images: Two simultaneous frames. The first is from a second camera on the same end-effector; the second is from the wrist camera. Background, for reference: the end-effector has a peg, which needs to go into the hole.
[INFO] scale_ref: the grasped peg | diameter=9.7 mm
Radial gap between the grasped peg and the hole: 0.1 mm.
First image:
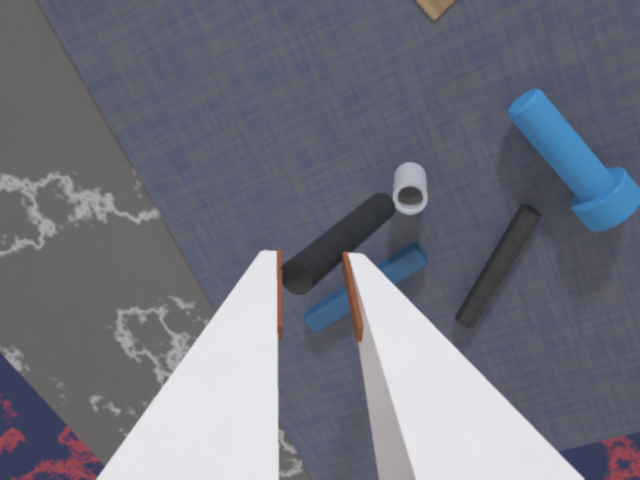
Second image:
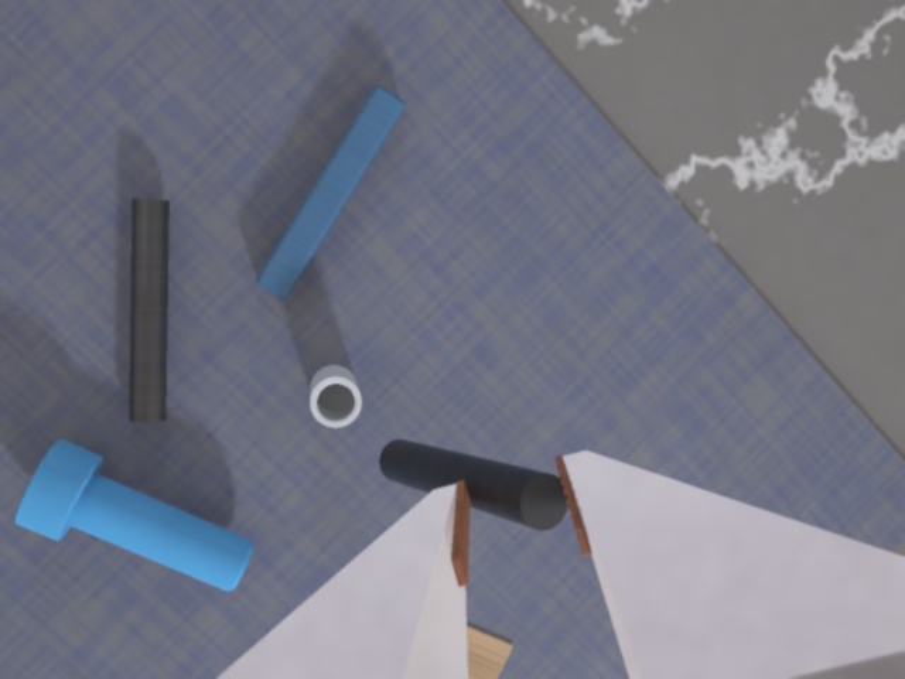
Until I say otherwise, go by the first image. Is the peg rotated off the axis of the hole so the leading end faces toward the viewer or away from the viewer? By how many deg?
2 deg away

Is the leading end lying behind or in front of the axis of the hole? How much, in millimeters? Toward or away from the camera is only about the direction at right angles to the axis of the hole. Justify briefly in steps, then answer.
Leading end at x=381, y=206, hole at x=410, y=198
Gap along the axis ≈ 37.5 mm
Pushed straight in, it lands at x=385, y=170
Its miss has a component of 27.5 px toward the viewer
Scale that way ≈ 2.44 px/mm
Offset = 27.5 / 2.44 = 11.3 mm
Final answer: 11.3 mm in front

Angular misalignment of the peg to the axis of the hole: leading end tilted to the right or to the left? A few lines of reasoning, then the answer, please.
Leading end at x=381, y=206
50 mm back along its center line: x=313, y=263
If it were straight, that would be at x=374, y=276
The difference has a component of 62.6 px to the left
At about 3.71 px/mm, that's 62.6 / 3.71 = 16.9 mm
Its rear end leans asin(16.9 / 50) = 20° that way, so its leading end points to the right
Final answer: Right
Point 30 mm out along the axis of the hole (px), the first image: x=410, y=229
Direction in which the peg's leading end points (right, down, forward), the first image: [0.45, -0.35, 0.82]
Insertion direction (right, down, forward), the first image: [0.12, -0.42, 0.90]
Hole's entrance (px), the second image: x=335, y=402
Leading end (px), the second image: x=398, y=460
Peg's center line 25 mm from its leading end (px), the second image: x=449, y=474
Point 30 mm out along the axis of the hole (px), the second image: x=339, y=423
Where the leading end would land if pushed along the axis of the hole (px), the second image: x=386, y=428

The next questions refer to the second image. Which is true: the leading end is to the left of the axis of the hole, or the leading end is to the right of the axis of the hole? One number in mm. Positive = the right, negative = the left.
13.1

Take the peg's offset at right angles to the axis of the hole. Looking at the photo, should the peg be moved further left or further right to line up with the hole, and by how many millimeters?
Further left, 13.1 mm
